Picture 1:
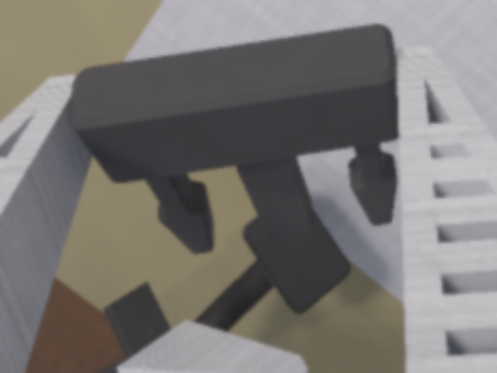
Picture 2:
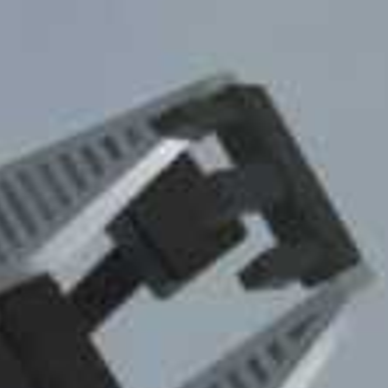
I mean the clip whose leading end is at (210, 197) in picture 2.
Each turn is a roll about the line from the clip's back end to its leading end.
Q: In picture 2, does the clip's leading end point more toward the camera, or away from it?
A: Toward

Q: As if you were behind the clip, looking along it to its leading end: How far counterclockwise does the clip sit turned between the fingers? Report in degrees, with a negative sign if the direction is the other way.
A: +5
